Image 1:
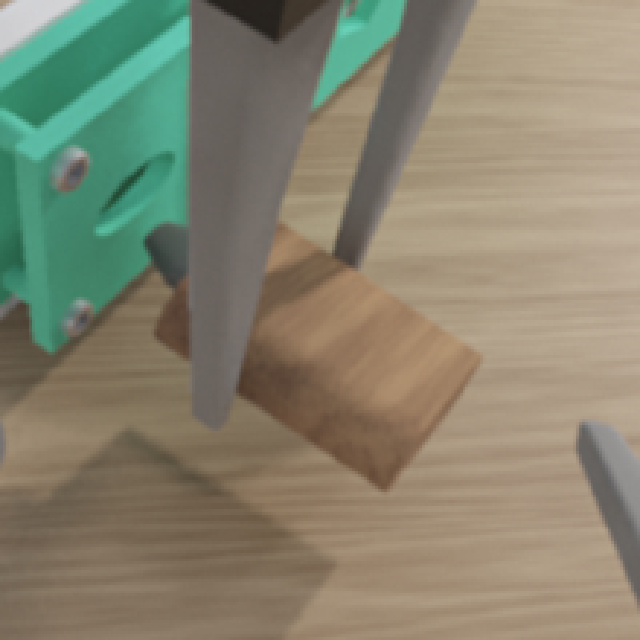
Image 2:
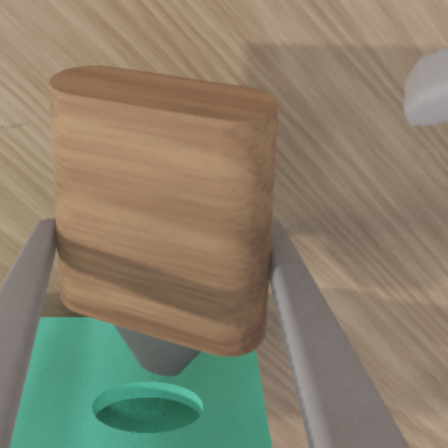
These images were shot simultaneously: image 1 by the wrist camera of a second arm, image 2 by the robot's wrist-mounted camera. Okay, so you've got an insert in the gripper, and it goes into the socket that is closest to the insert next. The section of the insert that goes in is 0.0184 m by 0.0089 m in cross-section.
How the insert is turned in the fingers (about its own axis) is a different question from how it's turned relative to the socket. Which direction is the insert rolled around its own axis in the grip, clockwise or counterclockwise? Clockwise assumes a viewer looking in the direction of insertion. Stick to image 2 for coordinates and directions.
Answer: Clockwise
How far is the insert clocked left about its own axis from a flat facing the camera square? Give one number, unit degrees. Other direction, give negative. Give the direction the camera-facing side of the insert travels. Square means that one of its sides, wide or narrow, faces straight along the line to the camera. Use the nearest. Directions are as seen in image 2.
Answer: 23
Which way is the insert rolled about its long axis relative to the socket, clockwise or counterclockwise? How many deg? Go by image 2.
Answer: Clockwise, 23°
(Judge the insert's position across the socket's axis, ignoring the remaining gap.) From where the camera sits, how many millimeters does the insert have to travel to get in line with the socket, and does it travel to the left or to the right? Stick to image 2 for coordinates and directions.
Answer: 2 mm, to the left
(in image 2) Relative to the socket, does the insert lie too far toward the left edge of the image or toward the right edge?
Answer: It lies too far toward the right edge.
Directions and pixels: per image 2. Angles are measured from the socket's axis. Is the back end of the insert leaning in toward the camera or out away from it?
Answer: away
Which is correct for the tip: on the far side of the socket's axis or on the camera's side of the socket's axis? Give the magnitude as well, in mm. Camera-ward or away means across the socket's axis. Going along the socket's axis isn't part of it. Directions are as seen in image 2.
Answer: Far side, 4 mm
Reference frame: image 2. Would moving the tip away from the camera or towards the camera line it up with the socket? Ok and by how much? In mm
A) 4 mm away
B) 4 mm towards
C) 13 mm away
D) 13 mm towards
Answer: B
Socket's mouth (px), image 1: [136, 192]
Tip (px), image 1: [156, 233]
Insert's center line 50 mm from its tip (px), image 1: [403, 397]
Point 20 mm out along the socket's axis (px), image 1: [230, 251]
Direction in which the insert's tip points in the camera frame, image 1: [-0.81, -0.53, 0.24]
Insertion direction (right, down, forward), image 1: [-0.82, -0.50, 0.28]
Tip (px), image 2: [159, 366]
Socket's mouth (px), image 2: [147, 406]
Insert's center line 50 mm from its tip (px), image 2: [159, 128]
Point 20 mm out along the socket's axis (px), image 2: [146, 327]
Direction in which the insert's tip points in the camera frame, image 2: [0.00, 0.91, 0.42]
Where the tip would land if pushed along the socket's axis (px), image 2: [159, 389]
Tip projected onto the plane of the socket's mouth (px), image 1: [127, 214]
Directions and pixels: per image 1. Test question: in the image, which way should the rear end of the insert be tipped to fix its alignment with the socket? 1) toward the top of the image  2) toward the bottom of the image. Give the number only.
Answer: 1
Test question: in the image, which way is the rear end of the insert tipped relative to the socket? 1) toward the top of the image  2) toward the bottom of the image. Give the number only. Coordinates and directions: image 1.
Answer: 2
